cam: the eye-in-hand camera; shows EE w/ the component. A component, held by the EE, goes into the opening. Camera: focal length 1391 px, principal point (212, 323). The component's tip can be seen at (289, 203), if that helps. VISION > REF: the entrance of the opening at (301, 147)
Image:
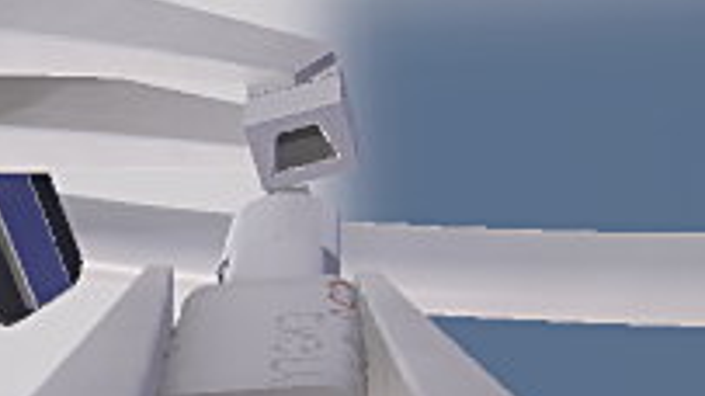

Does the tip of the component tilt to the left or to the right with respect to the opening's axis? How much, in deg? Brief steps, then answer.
Tip at (289, 203)
50 mm back along its center line: (273, 309)
If it were straight, that would be at (288, 390)
The difference has a component of 14.1 px to the left
At about 8.99 px/mm, that's 14.1 / 8.99 = 1.6 mm
Its tail end leans asin(1.6 / 50) = 2° that way, so its tip points to the right
Answer: right, 2 degrees
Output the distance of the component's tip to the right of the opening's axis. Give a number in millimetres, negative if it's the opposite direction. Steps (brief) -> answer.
Tip at (289, 203), opening at (301, 147)
Gap along the axis ≈ 21.4 mm
Pushed straight in, it lands at (289, 146)
Its miss has a component of 12.5 px to the left
Scale that way ≈ 6.37 px/mm
Offset = 12.5 / 6.37 = 2.0 mm
Answer: -2.0
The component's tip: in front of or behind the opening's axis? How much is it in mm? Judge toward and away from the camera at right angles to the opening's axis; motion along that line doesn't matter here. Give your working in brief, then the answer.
Tip at (289, 203), opening at (301, 147)
Gap along the axis ≈ 21.4 mm
Pushed straight in, it lands at (289, 146)
Its miss has a component of 1.3 px toward the viewer
Scale that way ≈ 5.92 px/mm
Offset = 1.3 / 5.92 = 0.2 mm
Answer: in front, 0.2 mm
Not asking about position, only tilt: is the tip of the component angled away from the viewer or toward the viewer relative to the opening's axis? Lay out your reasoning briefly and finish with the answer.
Tip at (289, 203)
50 mm back along its center line: (273, 309)
If it were straight, that would be at (288, 390)
The difference has a component of 76.4 px toward the viewer
At about 7.72 px/mm, that's 76.4 / 7.72 = 9.9 mm
Its tail end leans asin(9.9 / 50) = 11° that way, so its tip points away from the viewer
Answer: away
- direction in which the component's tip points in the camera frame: [0.09, -0.31, 0.95]
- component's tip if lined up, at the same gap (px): (302, 205)
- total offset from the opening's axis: 2.0 mm
